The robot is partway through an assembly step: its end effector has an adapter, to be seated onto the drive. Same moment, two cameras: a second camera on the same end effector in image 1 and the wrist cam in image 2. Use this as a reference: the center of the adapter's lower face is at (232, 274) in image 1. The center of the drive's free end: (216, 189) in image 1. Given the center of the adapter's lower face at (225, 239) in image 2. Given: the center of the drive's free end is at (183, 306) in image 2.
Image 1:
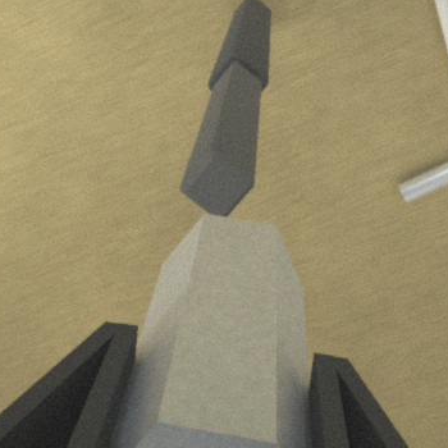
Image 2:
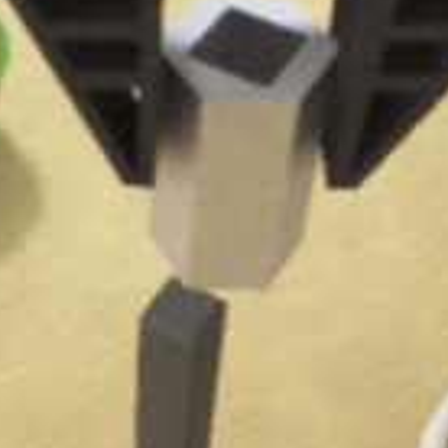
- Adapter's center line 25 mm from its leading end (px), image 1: (212, 445)
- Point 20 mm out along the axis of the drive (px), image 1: (200, 264)
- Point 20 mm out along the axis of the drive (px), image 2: (191, 211)
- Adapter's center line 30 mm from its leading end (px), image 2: (246, 57)
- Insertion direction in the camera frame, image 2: [0.00, 0.63, 0.78]
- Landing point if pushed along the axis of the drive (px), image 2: (215, 321)
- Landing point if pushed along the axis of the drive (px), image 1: (240, 206)

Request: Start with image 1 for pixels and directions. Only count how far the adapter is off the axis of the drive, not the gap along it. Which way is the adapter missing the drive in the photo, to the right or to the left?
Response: It's missing it to the right.

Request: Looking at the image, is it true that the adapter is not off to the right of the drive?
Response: No

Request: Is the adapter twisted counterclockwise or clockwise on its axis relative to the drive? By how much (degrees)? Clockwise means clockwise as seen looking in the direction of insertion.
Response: Counterclockwise, 1°

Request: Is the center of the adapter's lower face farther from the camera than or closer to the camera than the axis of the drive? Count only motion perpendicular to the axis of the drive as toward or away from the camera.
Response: Farther

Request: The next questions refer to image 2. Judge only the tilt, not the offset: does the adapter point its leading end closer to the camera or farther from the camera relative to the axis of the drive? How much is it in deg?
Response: 0°

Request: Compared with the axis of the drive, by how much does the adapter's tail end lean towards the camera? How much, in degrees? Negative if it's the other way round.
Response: 0

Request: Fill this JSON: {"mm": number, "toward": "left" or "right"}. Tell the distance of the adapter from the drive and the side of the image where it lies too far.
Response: {"mm": 5, "toward": "right"}

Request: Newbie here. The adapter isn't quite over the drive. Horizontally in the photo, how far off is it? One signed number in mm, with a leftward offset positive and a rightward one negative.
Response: -5 mm
